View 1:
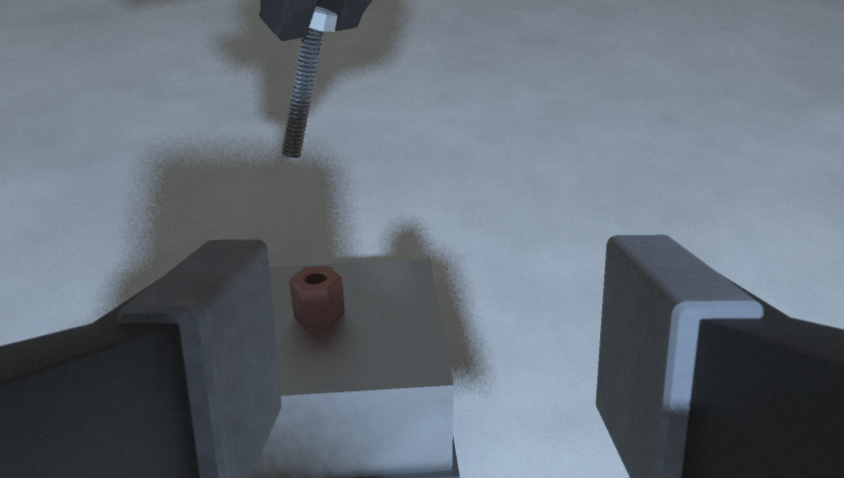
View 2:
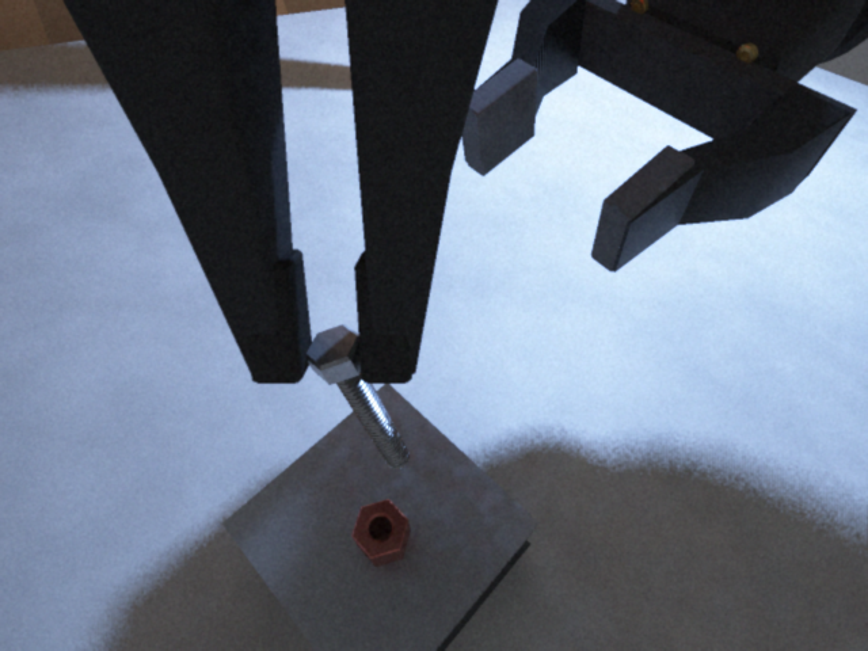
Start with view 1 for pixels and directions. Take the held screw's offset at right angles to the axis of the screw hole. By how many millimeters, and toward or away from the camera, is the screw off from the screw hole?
7.5 mm toward the camera.

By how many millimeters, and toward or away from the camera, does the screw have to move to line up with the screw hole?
7.5 mm away from the camera.

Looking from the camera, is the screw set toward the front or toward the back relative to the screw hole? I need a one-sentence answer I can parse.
It is set toward the front.

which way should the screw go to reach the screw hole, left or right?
right

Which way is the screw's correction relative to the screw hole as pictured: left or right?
Right

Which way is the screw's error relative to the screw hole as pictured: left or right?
Left

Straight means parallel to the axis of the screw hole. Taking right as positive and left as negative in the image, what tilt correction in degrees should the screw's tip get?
16.0°
